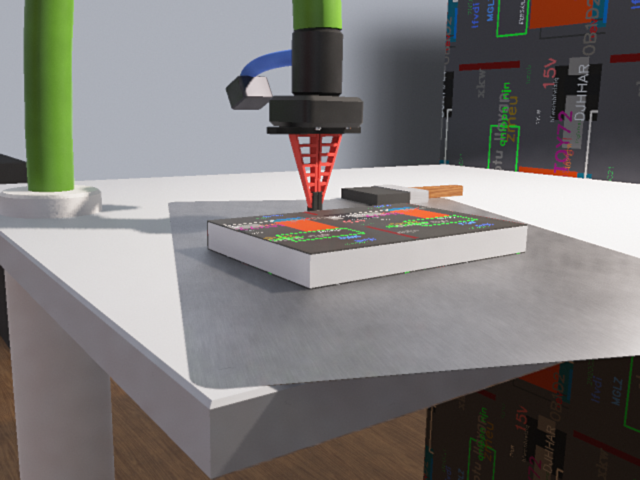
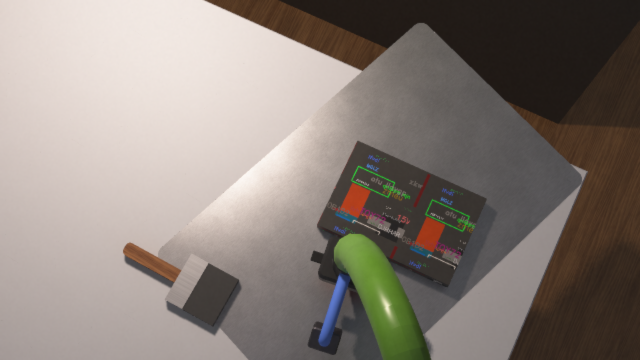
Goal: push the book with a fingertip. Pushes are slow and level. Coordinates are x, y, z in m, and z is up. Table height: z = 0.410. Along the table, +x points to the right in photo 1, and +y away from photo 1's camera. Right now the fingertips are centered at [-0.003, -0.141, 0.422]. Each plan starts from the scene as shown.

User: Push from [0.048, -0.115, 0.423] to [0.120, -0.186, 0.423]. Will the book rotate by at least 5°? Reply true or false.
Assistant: true

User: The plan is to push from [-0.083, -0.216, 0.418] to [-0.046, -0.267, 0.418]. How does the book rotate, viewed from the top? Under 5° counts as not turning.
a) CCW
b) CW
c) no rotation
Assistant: a

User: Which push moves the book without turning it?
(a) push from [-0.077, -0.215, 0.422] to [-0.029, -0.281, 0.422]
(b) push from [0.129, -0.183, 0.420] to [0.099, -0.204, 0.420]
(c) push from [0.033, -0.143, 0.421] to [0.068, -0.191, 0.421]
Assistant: (b)

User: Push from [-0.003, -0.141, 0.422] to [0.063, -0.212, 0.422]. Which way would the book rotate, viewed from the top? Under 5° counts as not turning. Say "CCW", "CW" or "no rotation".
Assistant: CW

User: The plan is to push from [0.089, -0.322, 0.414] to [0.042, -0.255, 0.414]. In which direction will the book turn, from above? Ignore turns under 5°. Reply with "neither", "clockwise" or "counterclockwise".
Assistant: neither

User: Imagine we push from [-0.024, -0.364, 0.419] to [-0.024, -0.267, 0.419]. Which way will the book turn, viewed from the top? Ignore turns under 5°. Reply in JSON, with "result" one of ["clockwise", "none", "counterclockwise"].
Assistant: {"result": "clockwise"}

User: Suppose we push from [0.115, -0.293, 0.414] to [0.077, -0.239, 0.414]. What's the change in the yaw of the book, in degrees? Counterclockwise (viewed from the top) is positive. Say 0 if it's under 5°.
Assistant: 17

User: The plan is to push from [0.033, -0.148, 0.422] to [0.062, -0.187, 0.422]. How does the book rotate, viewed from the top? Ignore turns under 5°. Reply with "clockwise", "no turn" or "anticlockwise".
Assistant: clockwise

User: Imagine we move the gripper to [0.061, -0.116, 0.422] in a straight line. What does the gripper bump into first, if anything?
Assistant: Nothing

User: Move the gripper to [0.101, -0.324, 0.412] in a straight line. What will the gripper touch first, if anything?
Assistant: The book
